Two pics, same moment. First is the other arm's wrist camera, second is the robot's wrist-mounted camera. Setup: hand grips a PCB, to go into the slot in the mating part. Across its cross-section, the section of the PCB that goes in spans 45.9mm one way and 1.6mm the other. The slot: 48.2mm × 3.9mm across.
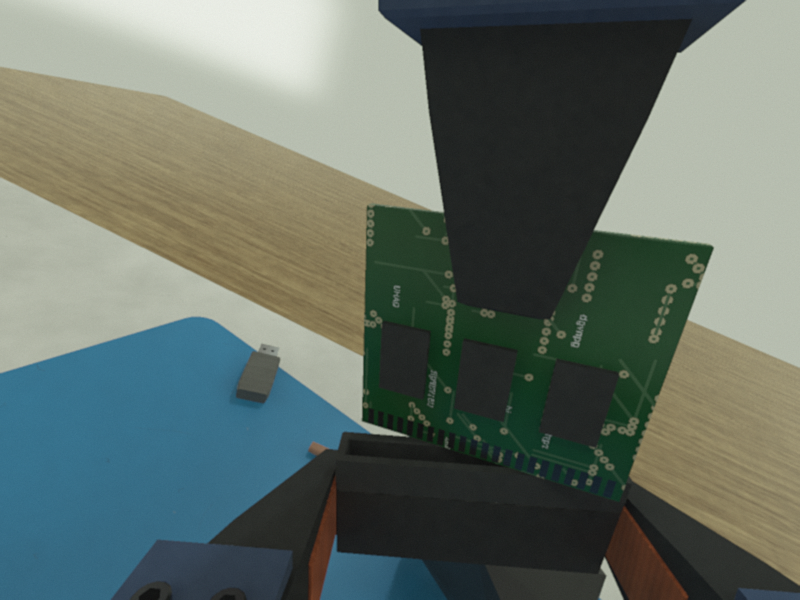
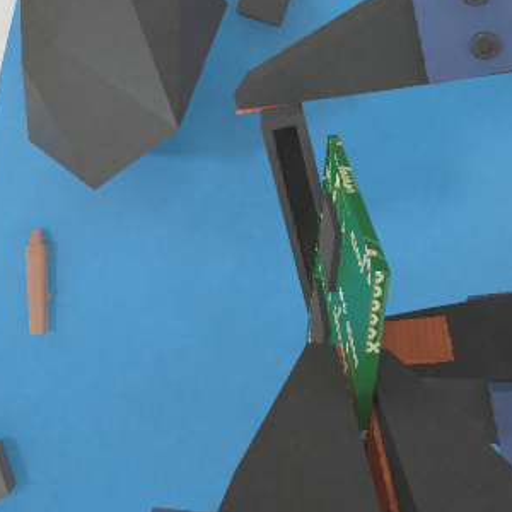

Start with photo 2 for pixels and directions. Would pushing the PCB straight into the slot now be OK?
No. Roll the PCB 18° counterclockwise, as seen from its rear end. Then guide it straight in.
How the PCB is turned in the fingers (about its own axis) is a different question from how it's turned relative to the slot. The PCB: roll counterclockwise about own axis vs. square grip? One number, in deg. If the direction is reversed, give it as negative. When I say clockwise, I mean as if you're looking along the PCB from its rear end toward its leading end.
0
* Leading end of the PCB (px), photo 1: (477, 455)
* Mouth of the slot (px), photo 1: (480, 456)
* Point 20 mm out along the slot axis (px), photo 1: (496, 360)
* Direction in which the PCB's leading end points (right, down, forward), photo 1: [-0.06, 0.92, 0.38]
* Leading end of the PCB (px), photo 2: (318, 264)
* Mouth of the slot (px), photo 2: (317, 262)
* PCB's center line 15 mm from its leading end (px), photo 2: (328, 317)
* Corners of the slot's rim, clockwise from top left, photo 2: (272, 131), (296, 125), (358, 382), (336, 386)
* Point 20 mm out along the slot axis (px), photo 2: (329, 335)
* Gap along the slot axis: 0 mm
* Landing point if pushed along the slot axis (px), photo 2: (318, 264)
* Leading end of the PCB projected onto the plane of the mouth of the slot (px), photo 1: (477, 456)
